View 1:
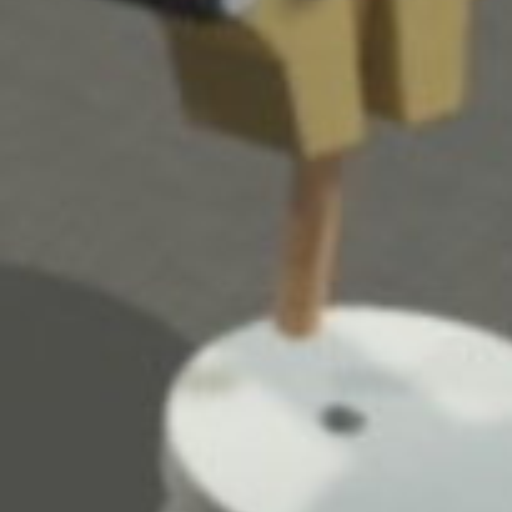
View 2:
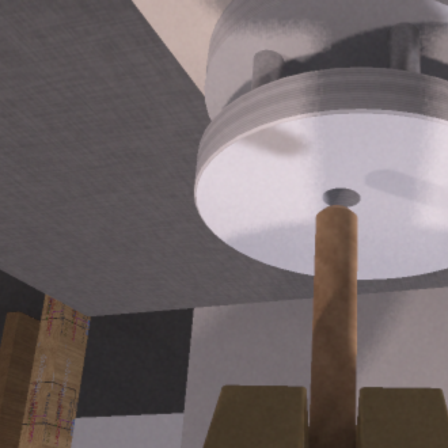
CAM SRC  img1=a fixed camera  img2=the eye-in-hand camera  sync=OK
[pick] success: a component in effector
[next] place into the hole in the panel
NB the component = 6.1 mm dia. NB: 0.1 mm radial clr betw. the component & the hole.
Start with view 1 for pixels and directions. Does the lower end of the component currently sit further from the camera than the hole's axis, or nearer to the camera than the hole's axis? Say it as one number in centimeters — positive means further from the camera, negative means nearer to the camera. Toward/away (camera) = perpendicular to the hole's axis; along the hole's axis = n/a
0.65

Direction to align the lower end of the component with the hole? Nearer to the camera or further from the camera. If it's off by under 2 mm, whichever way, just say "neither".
nearer
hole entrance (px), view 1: (340, 419)
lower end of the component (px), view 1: (295, 330)
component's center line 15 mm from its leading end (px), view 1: (308, 232)
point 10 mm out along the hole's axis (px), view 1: (350, 354)
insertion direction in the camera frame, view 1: [-0.04, 0.86, 0.51]
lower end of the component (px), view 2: (337, 212)
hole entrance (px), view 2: (341, 198)
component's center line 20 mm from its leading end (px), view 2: (334, 342)
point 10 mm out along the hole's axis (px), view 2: (340, 253)
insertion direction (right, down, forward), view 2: [0.00, -0.95, 0.33]
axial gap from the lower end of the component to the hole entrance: 0.80 cm
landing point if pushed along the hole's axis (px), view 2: (337, 165)
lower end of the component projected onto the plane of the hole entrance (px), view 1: (288, 382)
